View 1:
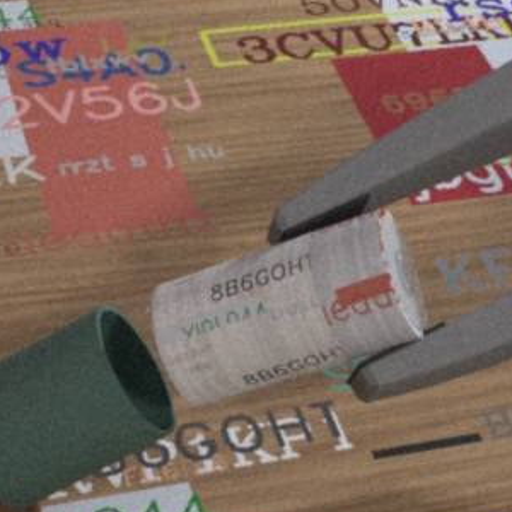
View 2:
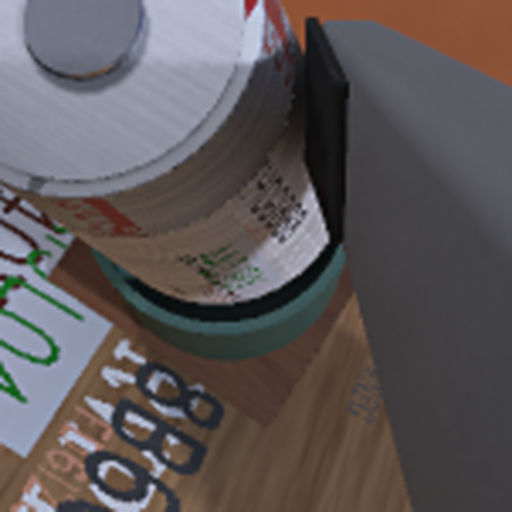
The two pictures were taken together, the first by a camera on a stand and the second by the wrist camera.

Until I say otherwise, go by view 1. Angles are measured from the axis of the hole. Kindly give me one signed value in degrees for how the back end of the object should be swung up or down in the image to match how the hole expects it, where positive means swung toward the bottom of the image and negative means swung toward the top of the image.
-9°
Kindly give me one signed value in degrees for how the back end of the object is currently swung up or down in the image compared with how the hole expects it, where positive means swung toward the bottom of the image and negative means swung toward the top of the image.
+9°
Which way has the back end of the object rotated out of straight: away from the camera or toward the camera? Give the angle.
Toward the camera, 5°
